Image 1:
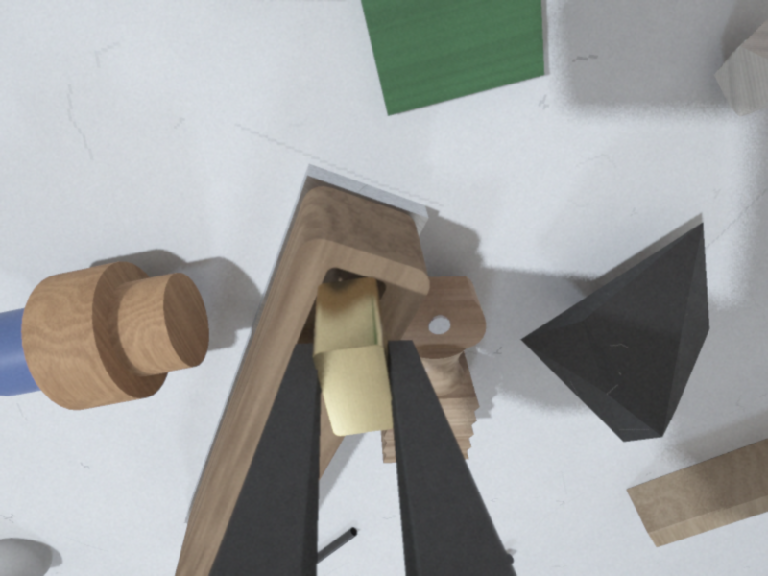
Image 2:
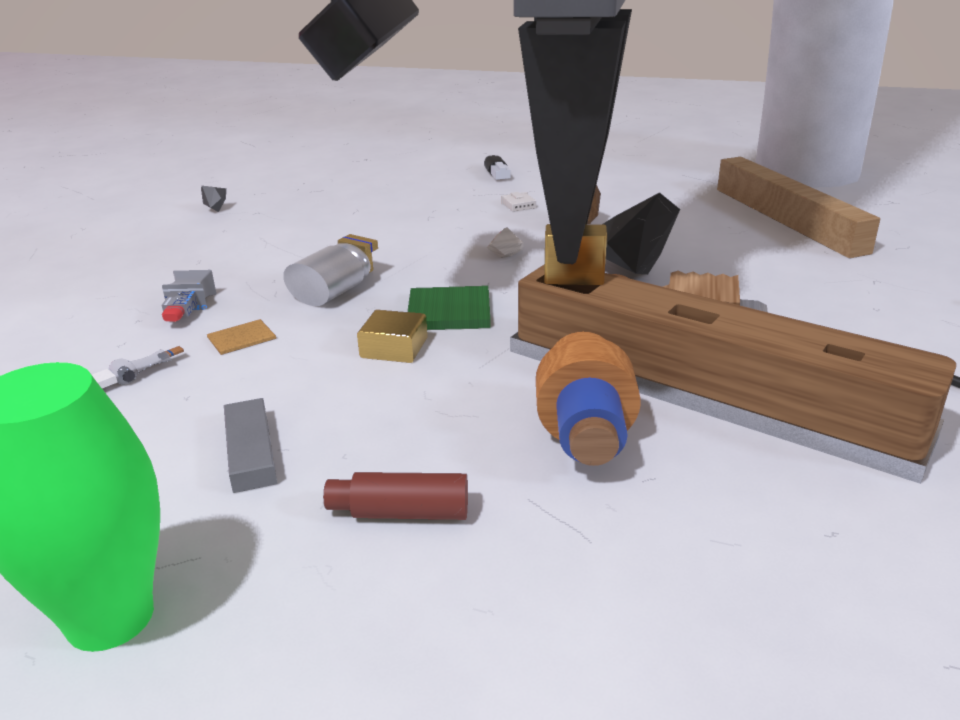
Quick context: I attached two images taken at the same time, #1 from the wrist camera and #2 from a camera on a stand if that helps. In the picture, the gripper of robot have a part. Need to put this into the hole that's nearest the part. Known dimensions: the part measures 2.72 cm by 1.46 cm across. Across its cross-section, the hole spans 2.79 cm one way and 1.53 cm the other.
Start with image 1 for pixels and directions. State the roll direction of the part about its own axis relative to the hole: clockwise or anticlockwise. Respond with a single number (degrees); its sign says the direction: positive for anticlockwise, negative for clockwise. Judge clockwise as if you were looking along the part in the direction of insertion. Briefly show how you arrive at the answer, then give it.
Across its leading end, its midline runs from [326, 326] to [382, 319]
Matched to the hole, that would run from [327, 315] to [380, 330]
So it's rolled about 30° anticlockwise
=> 30

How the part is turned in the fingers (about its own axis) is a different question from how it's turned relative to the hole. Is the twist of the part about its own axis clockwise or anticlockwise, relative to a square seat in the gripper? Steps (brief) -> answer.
Across its leading end, its midline runs from [326, 326] to [382, 319]
Square in the fingers, that would run from [325, 324] to [383, 322]
So it's rolled about 7° anticlockwise
=> Anticlockwise

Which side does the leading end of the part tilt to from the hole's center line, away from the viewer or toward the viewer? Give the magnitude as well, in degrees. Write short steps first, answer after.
If it were straight, the part would be seen about 40° from end-on
It's seen about 40° from end-on
Its back end leans 40 - 40 = 0°
=> 0°

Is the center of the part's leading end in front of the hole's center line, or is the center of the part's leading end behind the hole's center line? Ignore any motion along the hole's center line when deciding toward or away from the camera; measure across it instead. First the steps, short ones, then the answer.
Image 1: leading end at [354, 323], hole at [339, 316]
Image 2: leading end at [574, 278], hole at [568, 281]
Let g be the gap along the axis, d the offset away from image 1's camera, and s the offset to the right in image 1
s ≈ 3.7 mm
In image 1 it looks 1.6 mm out along the axis: 0.64 g + 0.77 d - 0.02 s = 1.6
In image 2 it looks 1.8 mm out along the axis: 0.91 g - 0.06 d + 0.41 s = 1.8
Solving: g = 0.4 mm, d = 1.8 mm
=> Behind
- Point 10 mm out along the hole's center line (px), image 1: [339, 343]
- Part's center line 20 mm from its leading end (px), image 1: [356, 381]
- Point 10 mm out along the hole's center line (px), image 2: [569, 261]
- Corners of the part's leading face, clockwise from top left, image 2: [545, 271], [603, 272], [604, 285], [544, 284]
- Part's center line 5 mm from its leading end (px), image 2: [574, 268]
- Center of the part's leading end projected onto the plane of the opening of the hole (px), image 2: [574, 278]
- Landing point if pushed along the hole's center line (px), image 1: [354, 322]
